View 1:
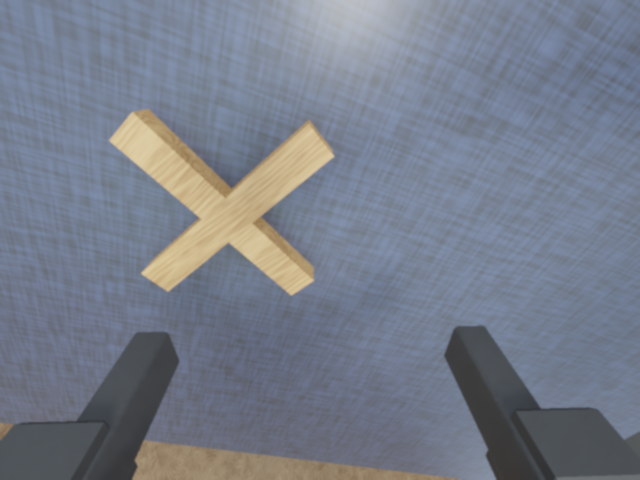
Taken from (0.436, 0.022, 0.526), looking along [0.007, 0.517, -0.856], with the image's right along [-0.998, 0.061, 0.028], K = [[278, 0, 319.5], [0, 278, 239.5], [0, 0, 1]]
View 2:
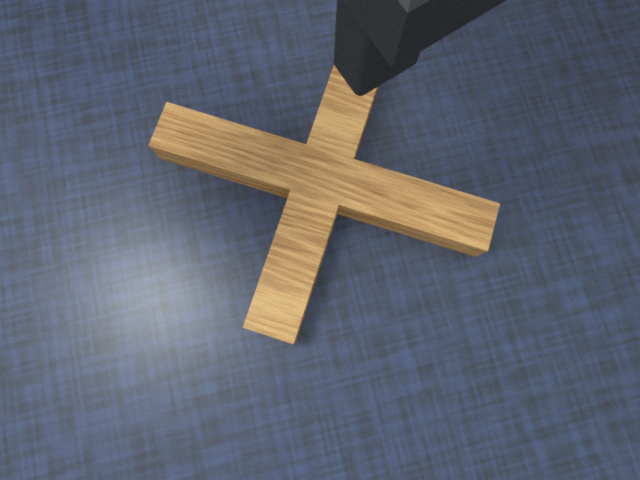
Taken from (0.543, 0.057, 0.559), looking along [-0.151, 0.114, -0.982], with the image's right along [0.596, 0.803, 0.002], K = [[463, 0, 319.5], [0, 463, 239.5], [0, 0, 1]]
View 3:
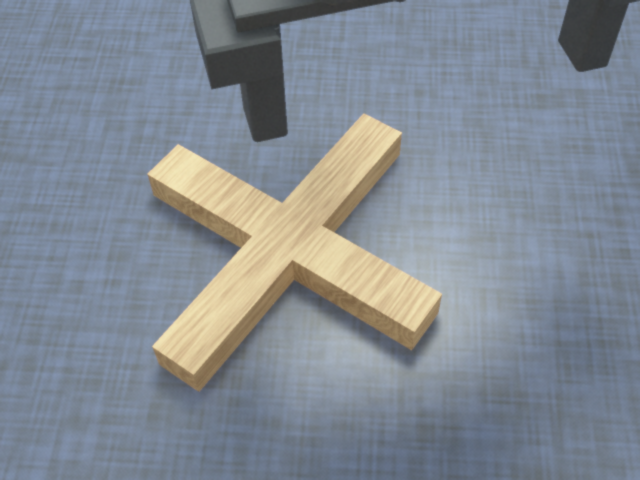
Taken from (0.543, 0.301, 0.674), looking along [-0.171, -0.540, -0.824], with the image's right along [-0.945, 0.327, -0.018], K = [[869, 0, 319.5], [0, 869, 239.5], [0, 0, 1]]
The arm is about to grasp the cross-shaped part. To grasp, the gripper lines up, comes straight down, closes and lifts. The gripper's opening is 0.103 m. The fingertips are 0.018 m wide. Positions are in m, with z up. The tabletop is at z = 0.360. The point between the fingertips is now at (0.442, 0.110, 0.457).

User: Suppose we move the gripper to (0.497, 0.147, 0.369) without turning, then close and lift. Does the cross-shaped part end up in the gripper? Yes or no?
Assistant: No
